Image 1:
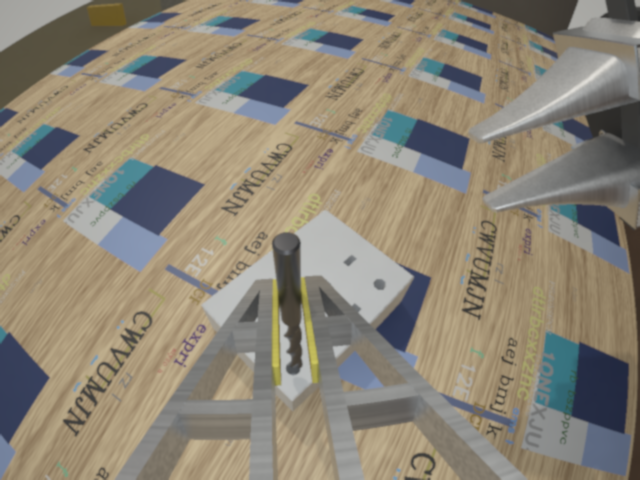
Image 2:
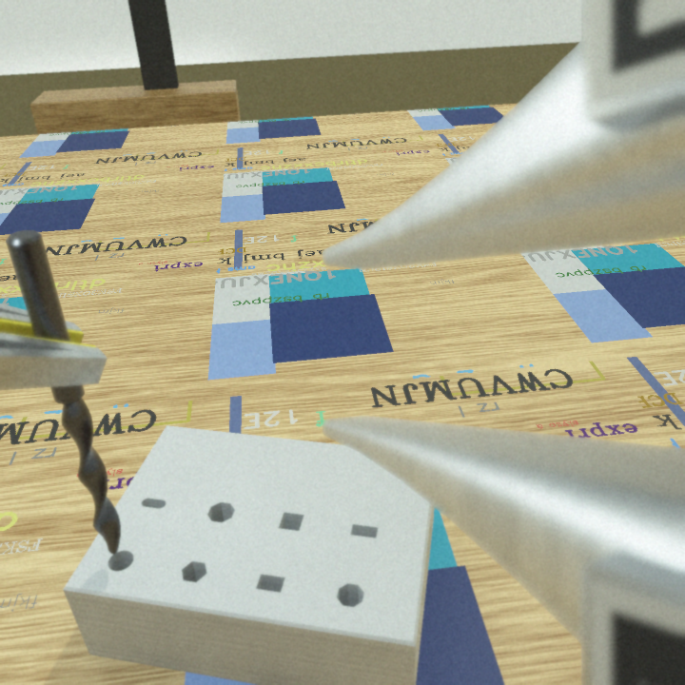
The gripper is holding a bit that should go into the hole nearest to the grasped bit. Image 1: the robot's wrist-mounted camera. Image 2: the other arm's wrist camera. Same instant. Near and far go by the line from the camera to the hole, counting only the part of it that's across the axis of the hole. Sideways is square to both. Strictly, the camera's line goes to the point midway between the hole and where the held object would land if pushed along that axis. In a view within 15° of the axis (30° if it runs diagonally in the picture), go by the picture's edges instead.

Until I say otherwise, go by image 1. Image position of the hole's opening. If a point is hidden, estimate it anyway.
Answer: (293, 368)

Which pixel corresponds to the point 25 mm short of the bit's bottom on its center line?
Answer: (293, 343)

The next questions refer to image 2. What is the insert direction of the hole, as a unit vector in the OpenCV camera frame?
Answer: [0.03, 0.84, 0.55]

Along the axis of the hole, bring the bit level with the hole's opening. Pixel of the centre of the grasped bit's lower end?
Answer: (119, 564)

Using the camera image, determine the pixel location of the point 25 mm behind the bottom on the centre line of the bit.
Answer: (91, 469)

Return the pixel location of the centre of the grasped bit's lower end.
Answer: (113, 545)

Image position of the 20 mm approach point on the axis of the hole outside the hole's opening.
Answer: (103, 506)

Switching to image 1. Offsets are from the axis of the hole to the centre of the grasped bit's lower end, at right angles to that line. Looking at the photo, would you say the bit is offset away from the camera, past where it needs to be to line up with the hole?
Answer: No

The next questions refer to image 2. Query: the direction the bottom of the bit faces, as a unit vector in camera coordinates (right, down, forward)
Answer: [0.02, 0.85, 0.52]

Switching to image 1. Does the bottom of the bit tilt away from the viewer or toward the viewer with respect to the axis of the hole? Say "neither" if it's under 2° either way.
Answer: neither

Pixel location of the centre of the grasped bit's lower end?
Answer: (295, 365)

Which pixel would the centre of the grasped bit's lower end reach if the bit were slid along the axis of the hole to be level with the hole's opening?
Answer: (295, 369)

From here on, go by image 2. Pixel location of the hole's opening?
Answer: (120, 560)

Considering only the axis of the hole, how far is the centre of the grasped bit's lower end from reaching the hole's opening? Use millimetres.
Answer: 7 mm

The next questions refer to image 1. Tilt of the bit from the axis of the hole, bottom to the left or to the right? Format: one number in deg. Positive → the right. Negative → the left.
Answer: 1

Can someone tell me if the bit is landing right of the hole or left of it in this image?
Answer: It's landing right of it.

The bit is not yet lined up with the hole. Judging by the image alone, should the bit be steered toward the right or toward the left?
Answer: Toward the left

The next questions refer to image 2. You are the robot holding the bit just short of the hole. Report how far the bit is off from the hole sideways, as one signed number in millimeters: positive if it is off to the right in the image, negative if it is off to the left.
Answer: -1 mm

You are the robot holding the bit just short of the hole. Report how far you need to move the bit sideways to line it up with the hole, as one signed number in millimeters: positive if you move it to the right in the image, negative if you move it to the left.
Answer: +1 mm
